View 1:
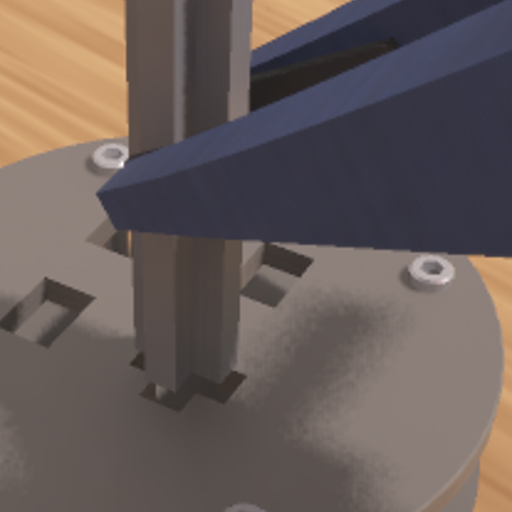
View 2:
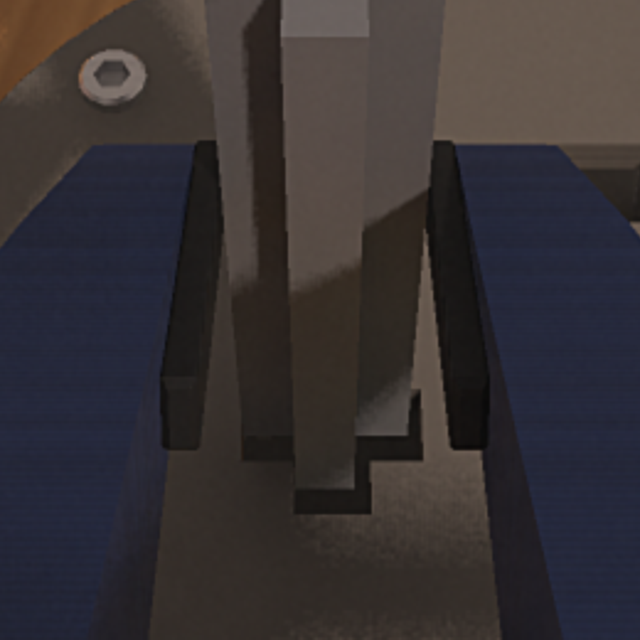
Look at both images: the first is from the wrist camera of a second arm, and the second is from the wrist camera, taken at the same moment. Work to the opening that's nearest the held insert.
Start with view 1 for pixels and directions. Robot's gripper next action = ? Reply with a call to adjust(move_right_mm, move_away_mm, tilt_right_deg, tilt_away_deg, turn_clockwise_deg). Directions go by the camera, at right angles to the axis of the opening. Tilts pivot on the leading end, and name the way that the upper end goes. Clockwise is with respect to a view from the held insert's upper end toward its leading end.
adjust(0.3, 0.5, 0, 0, 0)
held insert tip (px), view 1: [185, 355]
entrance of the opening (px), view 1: [187, 370]
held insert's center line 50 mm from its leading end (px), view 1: [187, 36]
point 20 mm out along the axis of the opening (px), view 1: [188, 260]
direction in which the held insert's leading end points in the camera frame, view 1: [0.02, 0.68, 0.73]
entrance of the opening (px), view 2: [331, 424]
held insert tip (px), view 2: [324, 409]
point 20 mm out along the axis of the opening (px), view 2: [332, 318]
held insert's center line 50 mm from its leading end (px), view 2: [324, 74]
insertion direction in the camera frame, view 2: [0.00, 0.63, 0.77]
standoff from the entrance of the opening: 3.3 mm
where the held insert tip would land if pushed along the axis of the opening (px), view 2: [324, 425]
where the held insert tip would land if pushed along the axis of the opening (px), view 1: [185, 372]
